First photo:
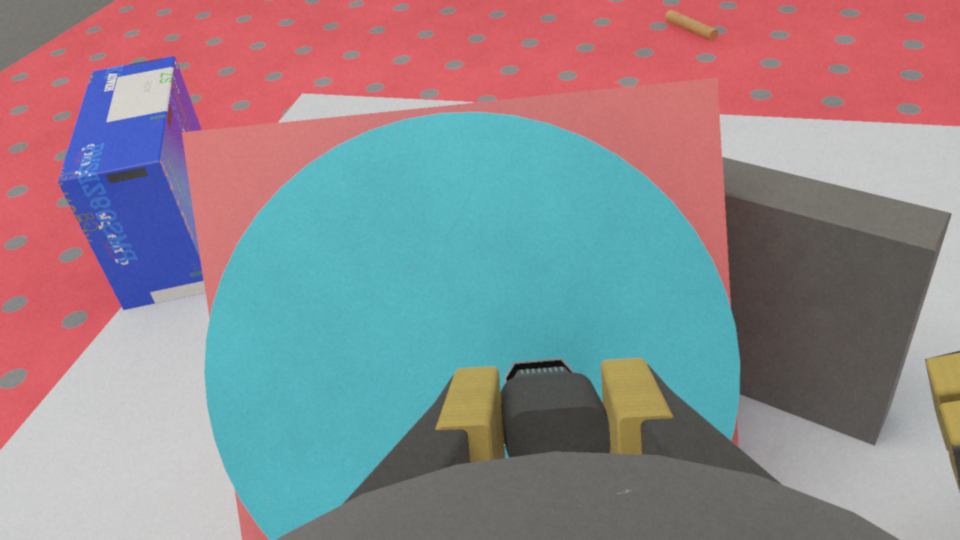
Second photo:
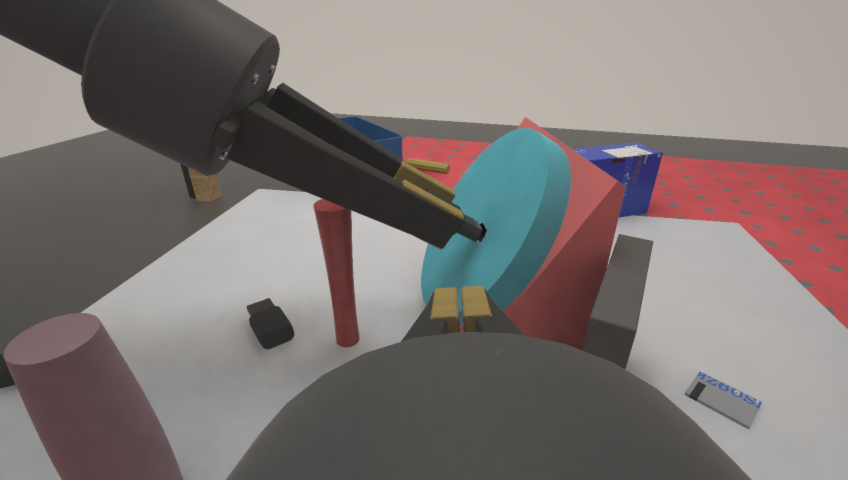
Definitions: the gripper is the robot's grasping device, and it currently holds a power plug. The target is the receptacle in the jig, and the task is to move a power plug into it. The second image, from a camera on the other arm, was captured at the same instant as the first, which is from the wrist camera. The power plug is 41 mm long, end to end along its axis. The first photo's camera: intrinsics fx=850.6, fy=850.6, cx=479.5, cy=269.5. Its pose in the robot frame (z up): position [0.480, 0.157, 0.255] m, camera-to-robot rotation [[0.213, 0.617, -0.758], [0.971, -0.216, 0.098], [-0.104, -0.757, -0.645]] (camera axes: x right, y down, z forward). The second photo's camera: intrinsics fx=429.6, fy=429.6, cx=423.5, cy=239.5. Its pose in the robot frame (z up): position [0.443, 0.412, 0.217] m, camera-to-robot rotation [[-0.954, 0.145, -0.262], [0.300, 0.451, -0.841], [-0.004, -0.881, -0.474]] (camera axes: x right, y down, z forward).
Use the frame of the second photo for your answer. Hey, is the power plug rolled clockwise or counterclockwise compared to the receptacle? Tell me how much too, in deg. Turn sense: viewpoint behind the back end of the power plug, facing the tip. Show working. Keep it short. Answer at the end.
Across its tip, its midline runs from (472, 235) to (480, 225)
Matched to the receptacle, that would run from (472, 235) to (479, 225)
So it's rolled about 1° clockwise
Final answer: Clockwise, 1 degree
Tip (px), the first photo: (542, 384)
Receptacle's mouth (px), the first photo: (539, 378)
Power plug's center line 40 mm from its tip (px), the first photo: (558, 437)
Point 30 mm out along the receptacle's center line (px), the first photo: (543, 415)
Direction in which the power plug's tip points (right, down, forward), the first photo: [-0.01, -0.14, 0.99]
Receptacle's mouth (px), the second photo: (480, 231)
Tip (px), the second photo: (476, 230)
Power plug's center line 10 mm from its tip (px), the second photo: (463, 224)
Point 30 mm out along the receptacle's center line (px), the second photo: (442, 211)
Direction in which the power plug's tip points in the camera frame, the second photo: [0.84, 0.40, 0.37]
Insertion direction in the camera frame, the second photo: [0.85, 0.42, 0.33]
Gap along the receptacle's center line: 3.5 mm
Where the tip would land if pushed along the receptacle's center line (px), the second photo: (480, 232)
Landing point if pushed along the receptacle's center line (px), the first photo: (541, 380)
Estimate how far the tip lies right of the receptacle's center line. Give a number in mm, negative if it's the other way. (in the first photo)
0.6
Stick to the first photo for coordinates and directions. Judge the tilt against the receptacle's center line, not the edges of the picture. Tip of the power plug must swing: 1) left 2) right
2
